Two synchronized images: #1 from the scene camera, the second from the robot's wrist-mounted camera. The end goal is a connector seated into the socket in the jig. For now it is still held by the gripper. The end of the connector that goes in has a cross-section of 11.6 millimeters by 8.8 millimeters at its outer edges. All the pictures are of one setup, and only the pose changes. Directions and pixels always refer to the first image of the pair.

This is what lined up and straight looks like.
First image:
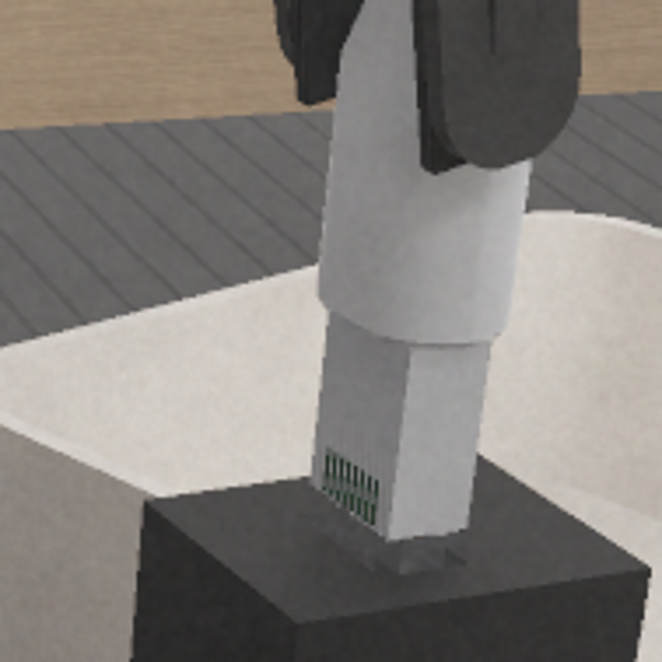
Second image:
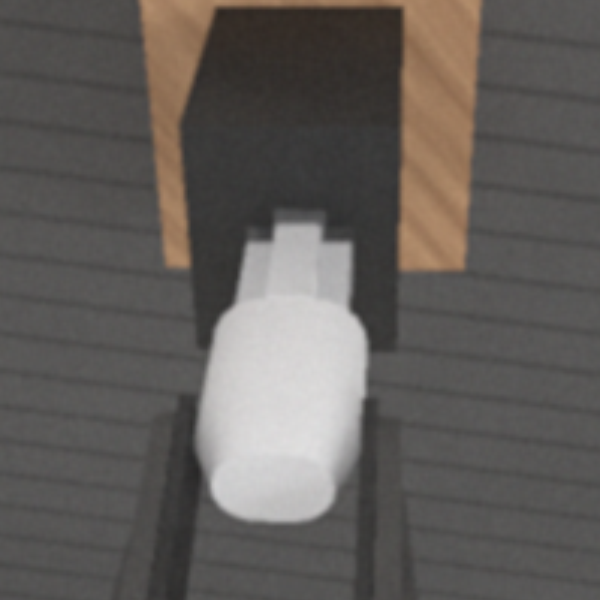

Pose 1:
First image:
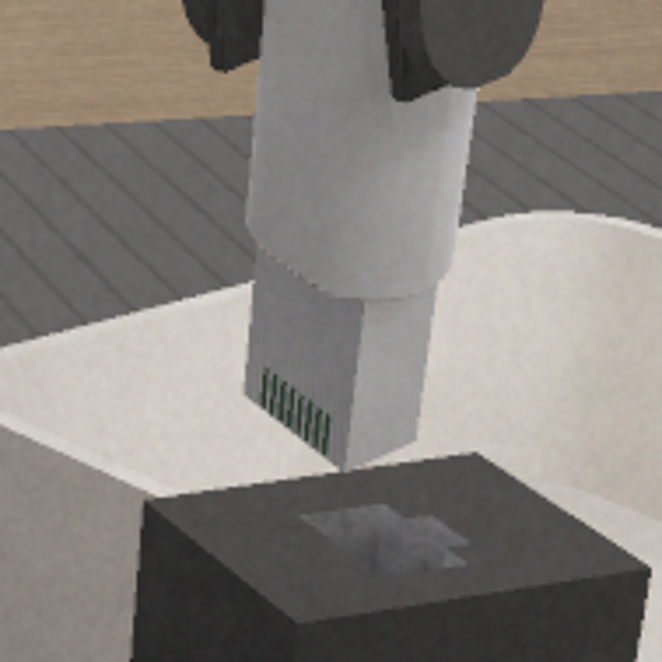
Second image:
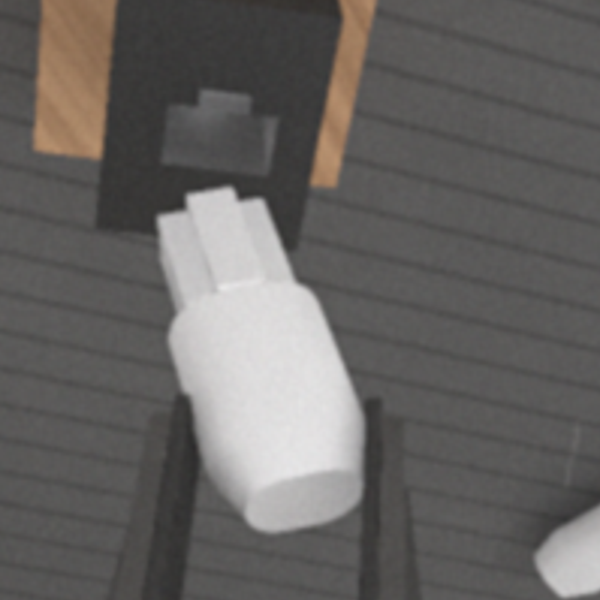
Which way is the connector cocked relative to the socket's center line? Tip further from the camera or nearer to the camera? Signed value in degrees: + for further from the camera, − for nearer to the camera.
+15.6
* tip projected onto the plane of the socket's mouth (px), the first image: (314, 547)

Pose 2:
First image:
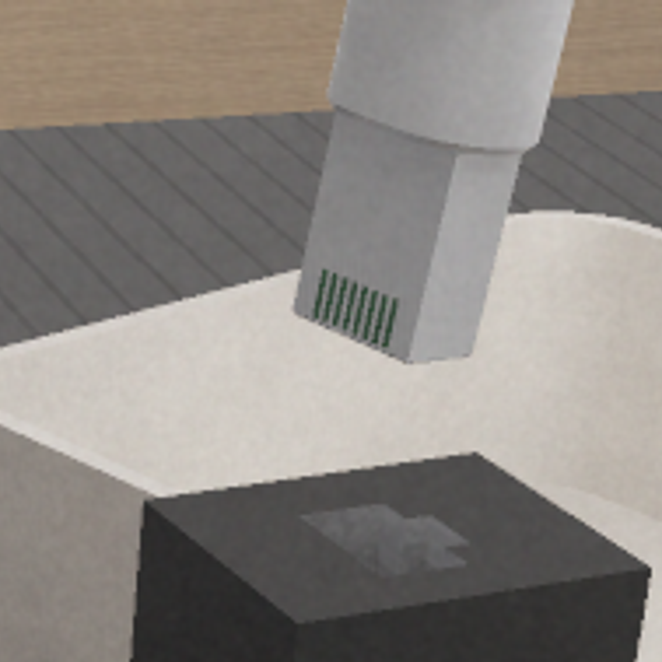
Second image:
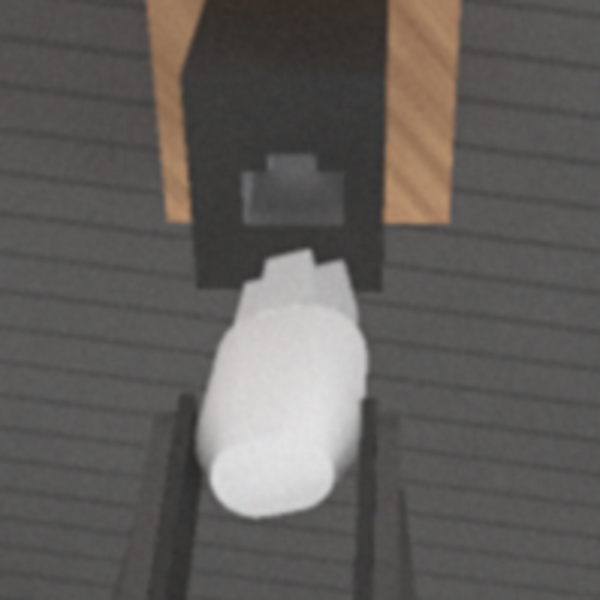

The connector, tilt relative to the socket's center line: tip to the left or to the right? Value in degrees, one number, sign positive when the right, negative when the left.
-6.3

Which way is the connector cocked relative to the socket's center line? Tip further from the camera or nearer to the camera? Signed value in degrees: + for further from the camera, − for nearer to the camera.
-4.3
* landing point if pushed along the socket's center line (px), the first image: (354, 556)

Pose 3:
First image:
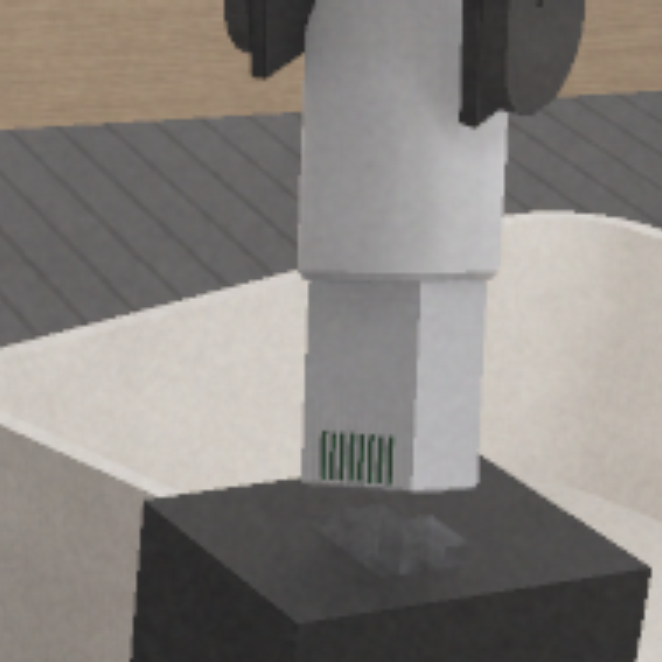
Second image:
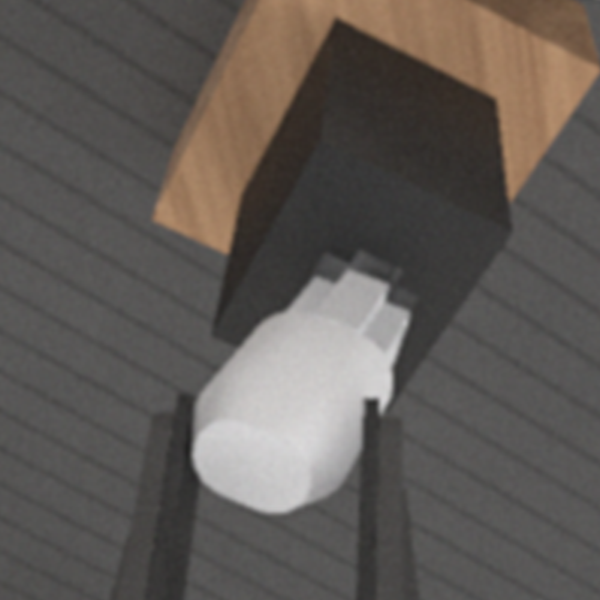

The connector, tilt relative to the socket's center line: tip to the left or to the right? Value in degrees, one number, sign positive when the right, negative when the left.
+4.4

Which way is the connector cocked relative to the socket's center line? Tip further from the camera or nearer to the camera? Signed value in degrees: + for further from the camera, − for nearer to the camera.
-17.0
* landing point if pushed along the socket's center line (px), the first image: (381, 539)

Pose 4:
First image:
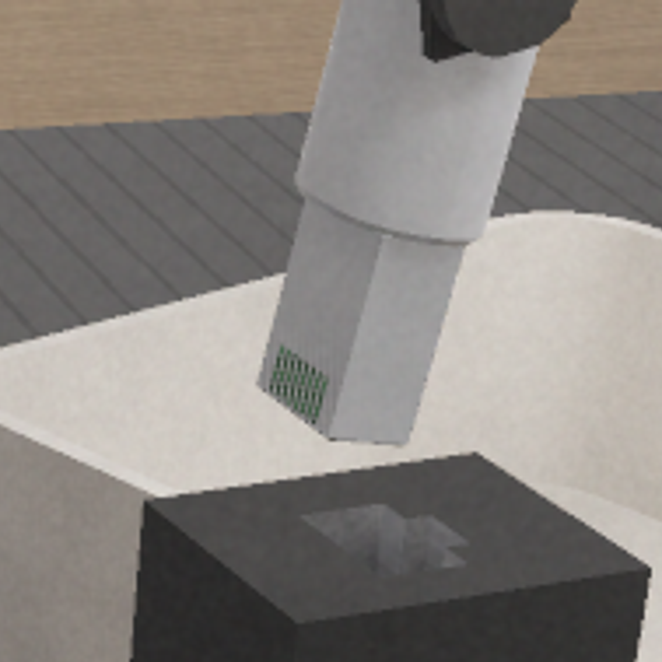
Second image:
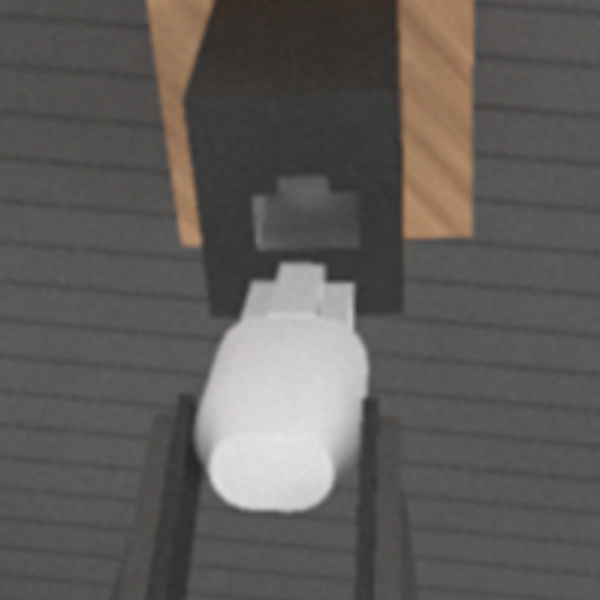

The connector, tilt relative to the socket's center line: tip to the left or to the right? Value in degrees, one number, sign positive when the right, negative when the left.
-8.8

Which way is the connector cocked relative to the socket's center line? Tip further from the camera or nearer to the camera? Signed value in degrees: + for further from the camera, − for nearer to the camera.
-5.8
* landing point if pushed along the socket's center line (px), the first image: (315, 549)
